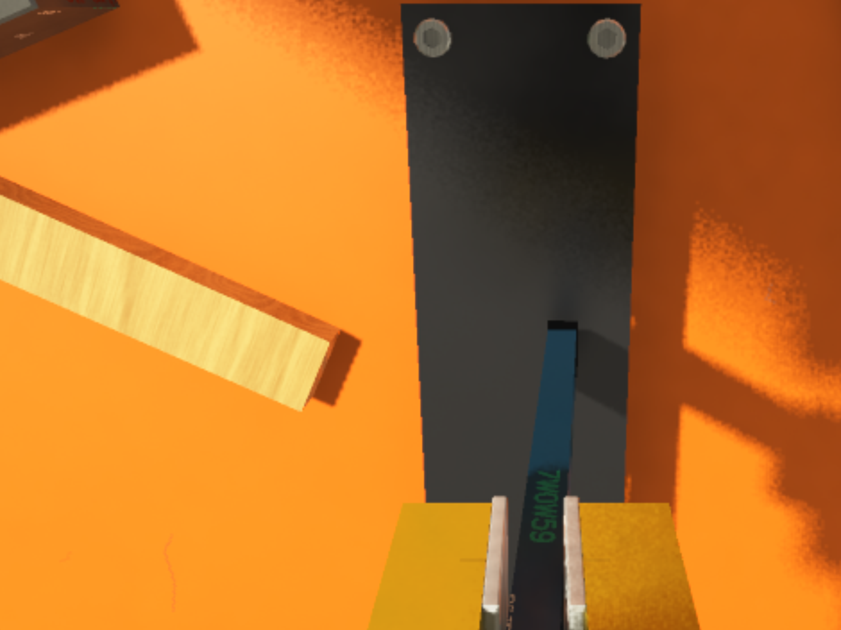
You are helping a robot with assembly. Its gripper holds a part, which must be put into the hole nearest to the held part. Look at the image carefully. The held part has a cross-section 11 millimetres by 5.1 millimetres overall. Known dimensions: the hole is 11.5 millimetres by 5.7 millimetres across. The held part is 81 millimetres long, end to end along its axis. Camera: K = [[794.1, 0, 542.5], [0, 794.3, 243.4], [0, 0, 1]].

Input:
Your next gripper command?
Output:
It's lined up and straight, so push it straight in.
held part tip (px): [561, 357]
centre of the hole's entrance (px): [562, 349]
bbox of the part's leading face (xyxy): [547, 329, 576, 385]
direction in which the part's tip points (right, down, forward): [0.06, -0.29, 0.95]
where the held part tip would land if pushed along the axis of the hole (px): [562, 349]
